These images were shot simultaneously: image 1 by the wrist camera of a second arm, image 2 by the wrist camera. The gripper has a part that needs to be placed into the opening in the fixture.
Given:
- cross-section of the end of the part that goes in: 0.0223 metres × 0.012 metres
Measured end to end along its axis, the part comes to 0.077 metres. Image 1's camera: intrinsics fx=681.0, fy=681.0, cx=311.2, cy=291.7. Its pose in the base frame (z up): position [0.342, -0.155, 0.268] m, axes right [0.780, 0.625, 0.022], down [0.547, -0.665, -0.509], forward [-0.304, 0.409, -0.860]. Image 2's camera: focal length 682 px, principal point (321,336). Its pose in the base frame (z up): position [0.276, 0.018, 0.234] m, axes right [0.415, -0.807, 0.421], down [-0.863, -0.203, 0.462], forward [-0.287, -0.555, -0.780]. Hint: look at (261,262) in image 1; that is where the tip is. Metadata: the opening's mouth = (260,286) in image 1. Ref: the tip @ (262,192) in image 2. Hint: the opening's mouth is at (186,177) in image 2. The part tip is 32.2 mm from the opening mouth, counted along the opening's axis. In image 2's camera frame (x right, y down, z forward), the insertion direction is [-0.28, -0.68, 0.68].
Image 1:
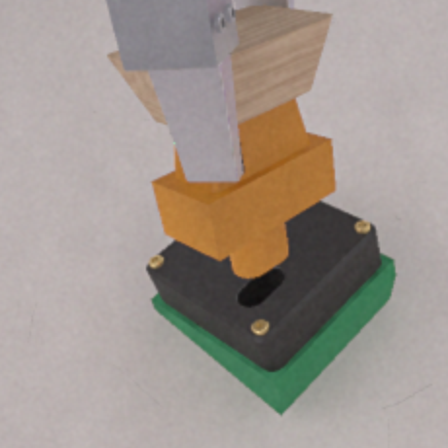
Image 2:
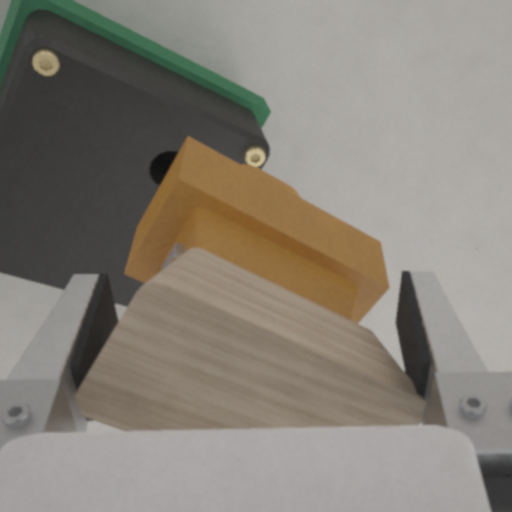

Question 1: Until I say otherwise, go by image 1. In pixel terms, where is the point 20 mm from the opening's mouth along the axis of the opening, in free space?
(248,252)

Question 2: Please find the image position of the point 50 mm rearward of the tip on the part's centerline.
(238,125)

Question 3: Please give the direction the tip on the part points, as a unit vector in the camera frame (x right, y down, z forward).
[0.10, 0.81, 0.58]

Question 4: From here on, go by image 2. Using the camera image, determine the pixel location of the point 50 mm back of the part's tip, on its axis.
(258,313)

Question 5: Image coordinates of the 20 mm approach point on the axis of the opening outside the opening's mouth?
(197,213)

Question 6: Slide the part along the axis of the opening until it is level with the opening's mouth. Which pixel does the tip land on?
(238,134)

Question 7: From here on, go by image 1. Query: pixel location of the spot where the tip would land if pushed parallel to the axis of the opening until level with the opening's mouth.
(281,319)

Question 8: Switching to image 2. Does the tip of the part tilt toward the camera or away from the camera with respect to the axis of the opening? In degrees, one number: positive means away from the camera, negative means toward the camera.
5.8

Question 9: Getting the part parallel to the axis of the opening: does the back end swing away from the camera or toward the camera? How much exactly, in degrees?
away, 5.8 deg

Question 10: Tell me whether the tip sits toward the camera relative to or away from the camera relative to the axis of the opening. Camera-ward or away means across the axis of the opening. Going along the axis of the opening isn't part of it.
toward

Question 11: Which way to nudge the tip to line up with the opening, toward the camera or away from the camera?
away

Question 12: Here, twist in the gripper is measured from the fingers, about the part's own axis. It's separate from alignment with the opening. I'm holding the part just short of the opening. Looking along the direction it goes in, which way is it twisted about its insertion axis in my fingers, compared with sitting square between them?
Clockwise

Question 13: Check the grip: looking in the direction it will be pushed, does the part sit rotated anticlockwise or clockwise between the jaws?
It sits rotated clockwise between the jaws.

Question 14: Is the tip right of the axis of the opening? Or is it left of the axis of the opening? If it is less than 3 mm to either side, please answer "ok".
right

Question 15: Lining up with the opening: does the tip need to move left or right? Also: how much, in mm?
left, 18.9 mm

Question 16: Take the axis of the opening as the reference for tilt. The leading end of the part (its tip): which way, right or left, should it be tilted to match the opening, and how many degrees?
Left, 12.9°

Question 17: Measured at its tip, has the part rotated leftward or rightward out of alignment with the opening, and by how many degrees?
Rightward, 12.9°
